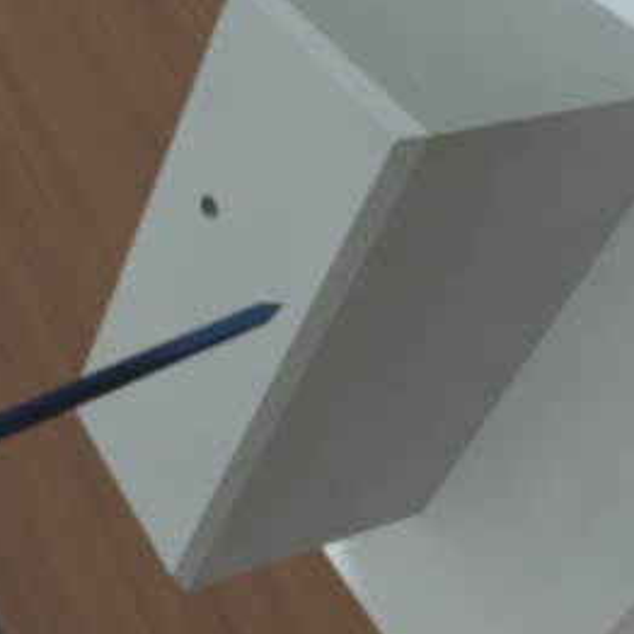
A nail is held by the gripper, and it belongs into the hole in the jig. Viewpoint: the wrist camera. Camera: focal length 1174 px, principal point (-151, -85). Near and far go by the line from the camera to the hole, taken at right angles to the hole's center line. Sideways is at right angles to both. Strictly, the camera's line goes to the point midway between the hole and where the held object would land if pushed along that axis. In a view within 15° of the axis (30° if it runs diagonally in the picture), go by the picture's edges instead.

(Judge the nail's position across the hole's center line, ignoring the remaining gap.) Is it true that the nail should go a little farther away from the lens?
Yes

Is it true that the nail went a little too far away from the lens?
No

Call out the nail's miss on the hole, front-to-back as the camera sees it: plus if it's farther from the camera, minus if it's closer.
-19 mm

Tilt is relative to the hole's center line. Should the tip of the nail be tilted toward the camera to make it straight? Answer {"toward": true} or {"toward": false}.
{"toward": true}

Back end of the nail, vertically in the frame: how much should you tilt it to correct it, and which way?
6°, up

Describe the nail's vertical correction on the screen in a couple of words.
Move it up

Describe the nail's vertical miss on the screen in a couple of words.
Too far down

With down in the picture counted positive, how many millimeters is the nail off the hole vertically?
10 mm
